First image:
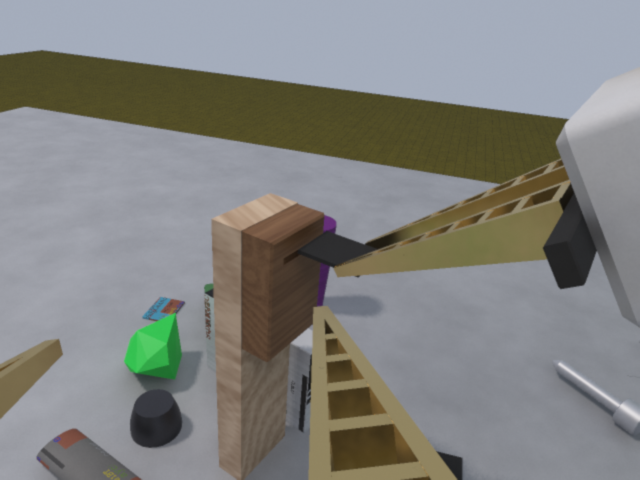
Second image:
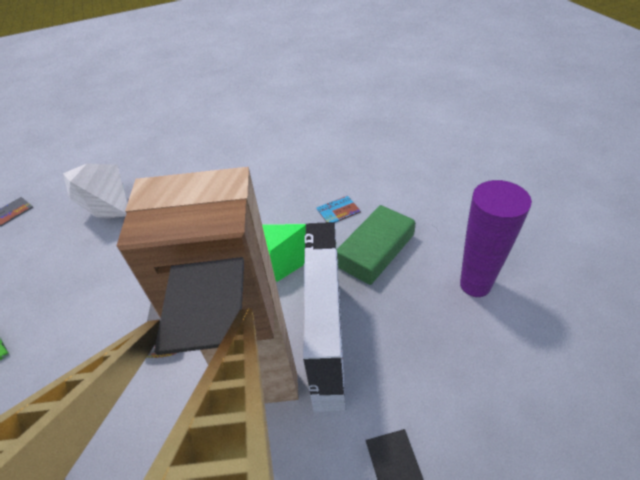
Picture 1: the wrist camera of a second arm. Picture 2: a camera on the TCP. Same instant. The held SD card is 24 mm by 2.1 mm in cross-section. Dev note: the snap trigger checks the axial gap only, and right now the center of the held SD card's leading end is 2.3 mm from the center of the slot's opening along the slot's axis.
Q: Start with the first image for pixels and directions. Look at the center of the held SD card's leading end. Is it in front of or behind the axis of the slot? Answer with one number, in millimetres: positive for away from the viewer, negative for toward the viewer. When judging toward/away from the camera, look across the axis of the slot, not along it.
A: 3
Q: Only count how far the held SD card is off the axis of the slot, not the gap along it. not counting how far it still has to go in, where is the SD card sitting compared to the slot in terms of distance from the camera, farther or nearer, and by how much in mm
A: farther, 3 mm
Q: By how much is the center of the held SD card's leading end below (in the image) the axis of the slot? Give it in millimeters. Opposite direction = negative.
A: -6
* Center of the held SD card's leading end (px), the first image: (312, 241)
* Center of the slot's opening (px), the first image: (300, 251)
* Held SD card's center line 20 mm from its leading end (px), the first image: (348, 255)
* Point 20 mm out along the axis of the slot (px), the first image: (336, 265)
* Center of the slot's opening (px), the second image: (192, 266)
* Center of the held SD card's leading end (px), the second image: (207, 262)
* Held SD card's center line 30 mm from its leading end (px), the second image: (198, 342)
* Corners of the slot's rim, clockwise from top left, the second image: (153, 267), (228, 258), (230, 265), (157, 273)
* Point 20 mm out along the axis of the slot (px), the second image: (184, 315)
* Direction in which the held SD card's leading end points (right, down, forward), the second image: [-0.08, -0.72, 0.69]
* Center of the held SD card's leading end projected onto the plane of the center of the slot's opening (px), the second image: (208, 257)
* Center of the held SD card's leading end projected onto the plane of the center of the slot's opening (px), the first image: (308, 240)
